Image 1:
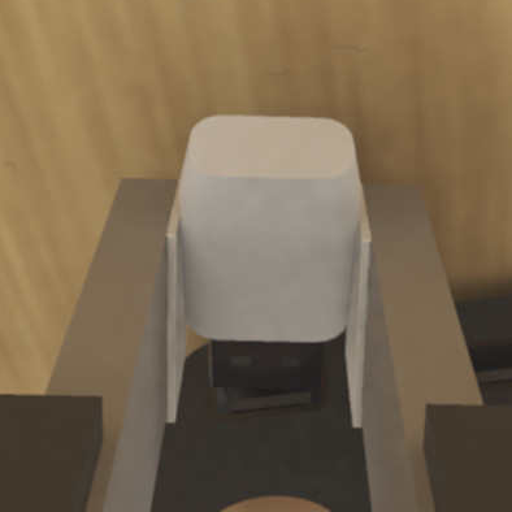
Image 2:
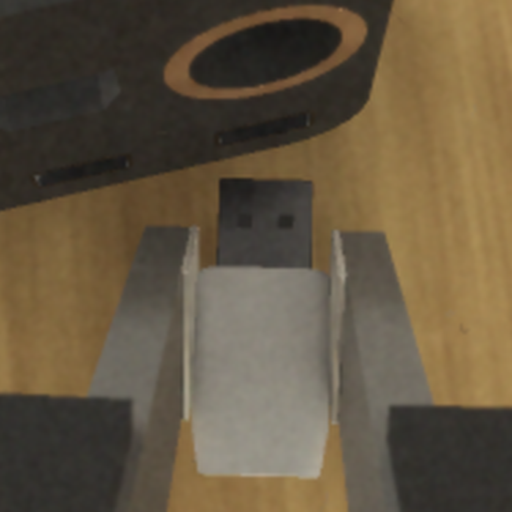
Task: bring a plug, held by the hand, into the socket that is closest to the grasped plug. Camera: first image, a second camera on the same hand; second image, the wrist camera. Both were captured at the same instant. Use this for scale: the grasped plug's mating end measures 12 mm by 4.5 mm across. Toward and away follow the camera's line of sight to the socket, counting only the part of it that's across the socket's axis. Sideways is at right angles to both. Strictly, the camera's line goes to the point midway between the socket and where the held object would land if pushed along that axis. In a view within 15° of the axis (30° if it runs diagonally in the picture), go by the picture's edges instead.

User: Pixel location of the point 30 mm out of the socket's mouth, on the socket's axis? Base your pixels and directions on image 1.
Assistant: [195, 239]
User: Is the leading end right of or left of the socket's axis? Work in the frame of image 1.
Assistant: Right
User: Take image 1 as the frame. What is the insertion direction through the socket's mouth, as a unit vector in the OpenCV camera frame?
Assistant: [0.23, 0.64, 0.73]
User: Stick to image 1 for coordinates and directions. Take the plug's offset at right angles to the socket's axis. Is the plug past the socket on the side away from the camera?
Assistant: No
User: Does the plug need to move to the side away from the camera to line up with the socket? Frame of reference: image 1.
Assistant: Yes
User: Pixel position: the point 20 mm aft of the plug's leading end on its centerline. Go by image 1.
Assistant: [268, 263]
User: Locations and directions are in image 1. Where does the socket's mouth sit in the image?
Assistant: [268, 391]
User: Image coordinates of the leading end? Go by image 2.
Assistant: [266, 183]
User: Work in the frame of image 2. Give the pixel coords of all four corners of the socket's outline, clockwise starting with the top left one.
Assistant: [218, 133], [310, 112], [308, 125], [219, 145]
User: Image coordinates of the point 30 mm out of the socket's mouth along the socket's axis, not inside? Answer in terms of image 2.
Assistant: [319, 344]
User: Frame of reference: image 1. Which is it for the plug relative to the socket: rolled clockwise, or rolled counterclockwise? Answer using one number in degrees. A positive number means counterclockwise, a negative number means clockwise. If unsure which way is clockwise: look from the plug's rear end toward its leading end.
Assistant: 0.0
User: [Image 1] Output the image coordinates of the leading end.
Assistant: [265, 372]
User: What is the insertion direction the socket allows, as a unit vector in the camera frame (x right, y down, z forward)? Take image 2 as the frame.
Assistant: [-0.24, -0.93, 0.26]
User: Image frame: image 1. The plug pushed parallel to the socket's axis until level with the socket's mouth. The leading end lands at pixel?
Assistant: [282, 409]
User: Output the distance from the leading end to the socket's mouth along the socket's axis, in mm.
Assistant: 8.2
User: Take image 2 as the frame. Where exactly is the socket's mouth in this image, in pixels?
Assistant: [264, 129]
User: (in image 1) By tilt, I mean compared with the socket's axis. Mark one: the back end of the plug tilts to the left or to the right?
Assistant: right
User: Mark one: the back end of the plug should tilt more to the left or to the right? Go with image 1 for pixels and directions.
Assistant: left
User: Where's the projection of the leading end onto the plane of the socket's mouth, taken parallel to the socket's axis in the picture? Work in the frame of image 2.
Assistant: [251, 125]
